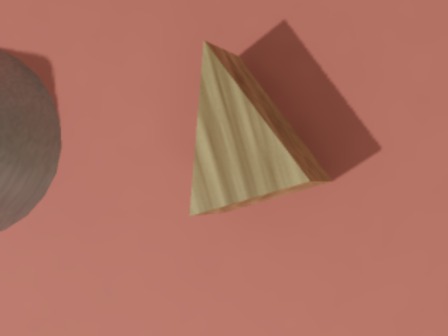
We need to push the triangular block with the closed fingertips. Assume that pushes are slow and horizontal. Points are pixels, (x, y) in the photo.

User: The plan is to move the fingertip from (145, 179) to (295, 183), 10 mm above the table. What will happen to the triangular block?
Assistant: It slides, and turns counterclockwise by about 70° (seen from above).
